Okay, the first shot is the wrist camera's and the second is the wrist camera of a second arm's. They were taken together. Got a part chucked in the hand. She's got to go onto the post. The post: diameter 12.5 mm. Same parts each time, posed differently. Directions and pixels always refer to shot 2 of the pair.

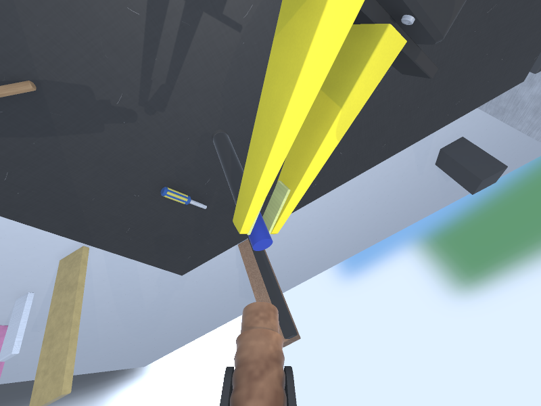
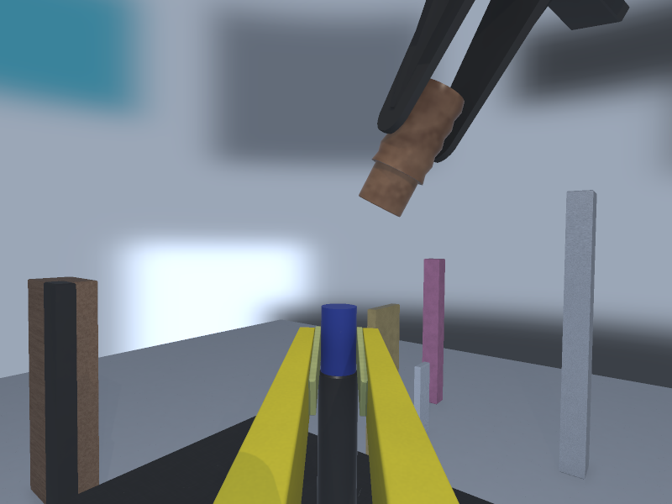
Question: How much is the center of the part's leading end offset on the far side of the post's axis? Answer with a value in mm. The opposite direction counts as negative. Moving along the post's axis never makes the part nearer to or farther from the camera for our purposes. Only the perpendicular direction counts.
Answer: 3.7
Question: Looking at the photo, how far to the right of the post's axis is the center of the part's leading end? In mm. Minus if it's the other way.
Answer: 13.7
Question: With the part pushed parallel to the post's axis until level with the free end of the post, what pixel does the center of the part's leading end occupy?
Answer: [377, 305]
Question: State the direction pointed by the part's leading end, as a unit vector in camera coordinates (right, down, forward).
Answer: [-0.45, 0.88, 0.16]

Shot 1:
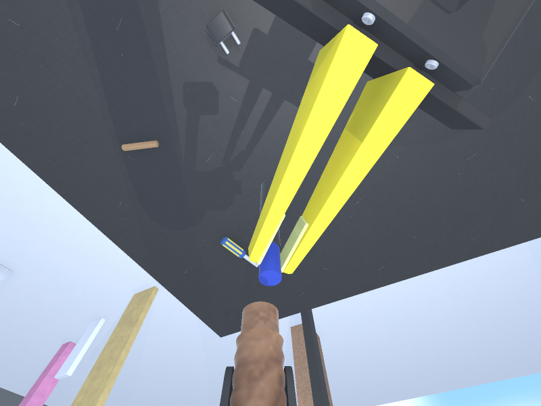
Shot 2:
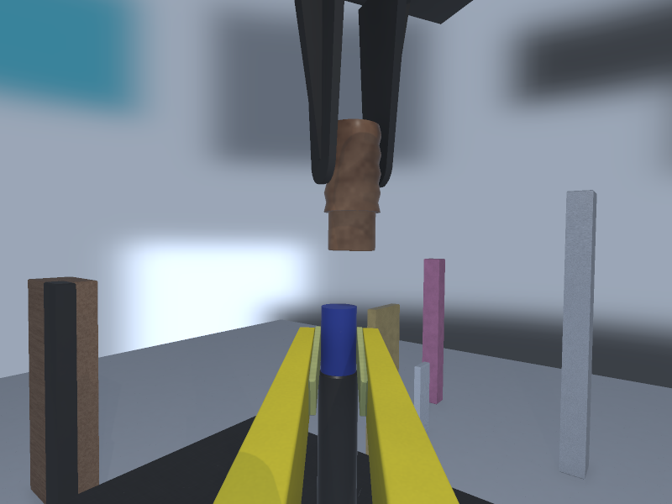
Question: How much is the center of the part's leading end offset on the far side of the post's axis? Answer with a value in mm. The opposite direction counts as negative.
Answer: 2.5
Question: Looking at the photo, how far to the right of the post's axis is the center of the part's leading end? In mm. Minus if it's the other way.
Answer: 4.2
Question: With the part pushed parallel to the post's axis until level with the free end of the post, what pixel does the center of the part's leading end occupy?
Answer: [350, 305]
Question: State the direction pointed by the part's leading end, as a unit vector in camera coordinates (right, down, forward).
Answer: [-0.01, 1.00, 0.03]

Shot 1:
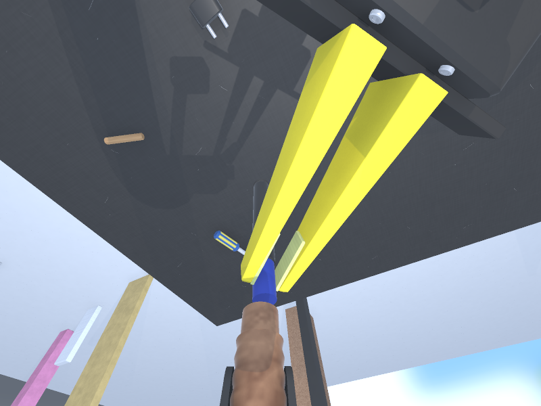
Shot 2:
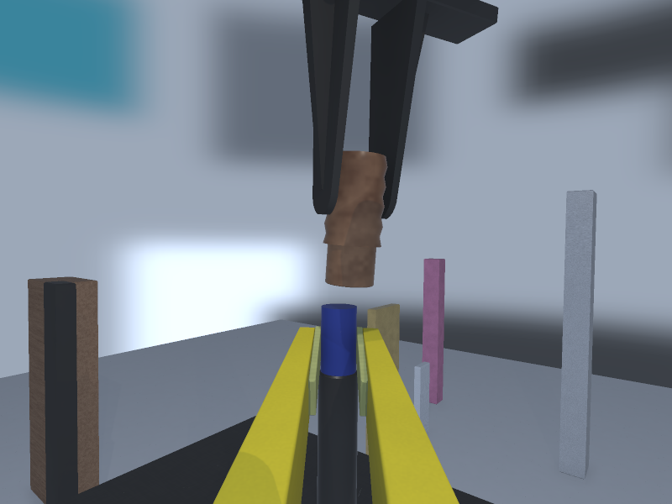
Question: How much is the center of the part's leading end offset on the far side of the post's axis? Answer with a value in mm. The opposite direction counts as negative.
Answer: -2.1
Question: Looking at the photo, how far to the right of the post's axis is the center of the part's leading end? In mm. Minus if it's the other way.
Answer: 3.5
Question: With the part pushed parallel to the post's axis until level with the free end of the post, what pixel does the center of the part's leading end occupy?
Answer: [349, 307]
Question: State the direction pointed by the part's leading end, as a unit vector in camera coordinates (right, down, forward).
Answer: [-0.07, 1.00, 0.07]

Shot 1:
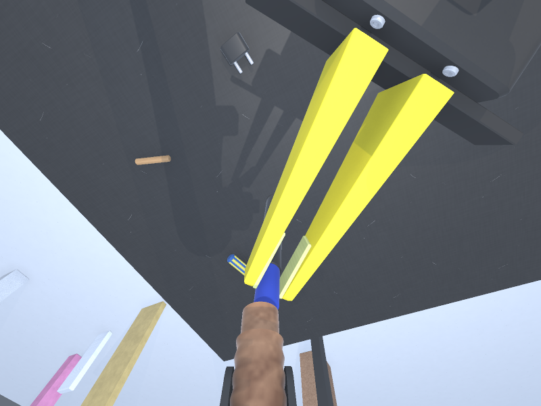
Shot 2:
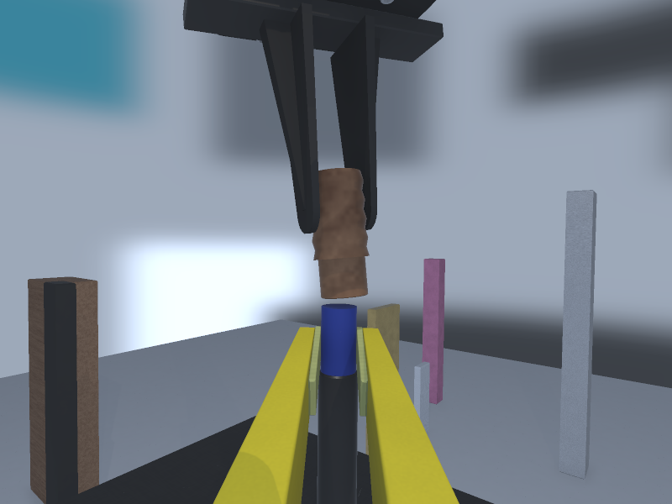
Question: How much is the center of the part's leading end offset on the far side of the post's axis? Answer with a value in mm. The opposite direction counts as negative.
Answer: 1.8
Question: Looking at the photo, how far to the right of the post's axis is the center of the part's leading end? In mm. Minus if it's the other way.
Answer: 1.9
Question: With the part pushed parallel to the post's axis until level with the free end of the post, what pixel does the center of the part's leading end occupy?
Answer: [344, 305]
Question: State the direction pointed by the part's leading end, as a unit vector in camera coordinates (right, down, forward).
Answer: [0.08, 1.00, -0.02]
